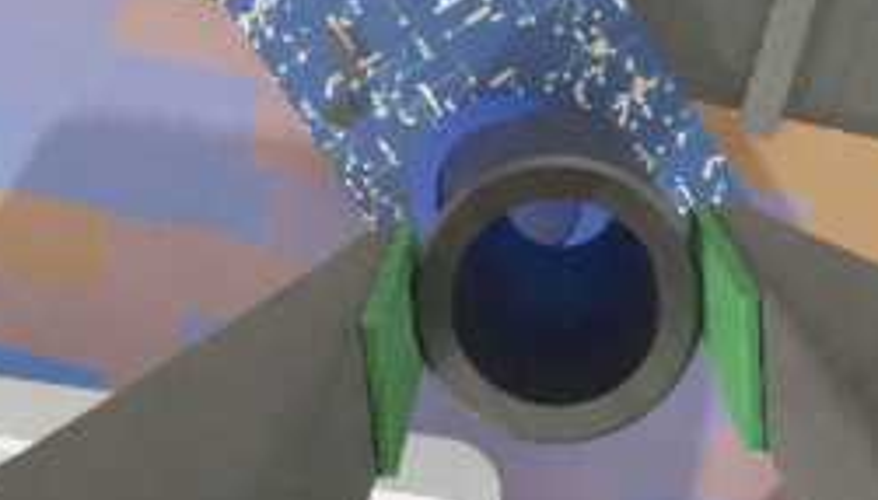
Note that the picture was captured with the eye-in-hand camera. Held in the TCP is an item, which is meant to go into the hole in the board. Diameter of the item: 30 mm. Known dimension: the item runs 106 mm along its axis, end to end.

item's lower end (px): x=560, y=187
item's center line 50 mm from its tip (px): x=559, y=226
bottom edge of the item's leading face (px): x=559, y=269
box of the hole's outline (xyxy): [435, 121, 582, 267]
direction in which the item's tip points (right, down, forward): [0.09, -0.20, 0.98]
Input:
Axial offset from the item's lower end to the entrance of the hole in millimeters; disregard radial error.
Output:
Can't tell exactly when looking along the axis: probably 30 to 59 mm. A side view would settle it.
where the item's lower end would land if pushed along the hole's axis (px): x=562, y=165
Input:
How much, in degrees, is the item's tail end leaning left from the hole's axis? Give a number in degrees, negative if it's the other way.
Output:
-0.1
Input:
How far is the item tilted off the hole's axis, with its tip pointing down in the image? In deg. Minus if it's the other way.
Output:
0.1
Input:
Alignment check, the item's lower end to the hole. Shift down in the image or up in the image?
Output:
down
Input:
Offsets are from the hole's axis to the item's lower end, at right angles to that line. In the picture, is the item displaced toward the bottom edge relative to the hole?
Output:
No
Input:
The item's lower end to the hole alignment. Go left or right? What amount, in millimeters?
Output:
left, 11.2 mm
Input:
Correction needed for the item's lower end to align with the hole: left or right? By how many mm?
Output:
left, 11.2 mm
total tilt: 0.1°
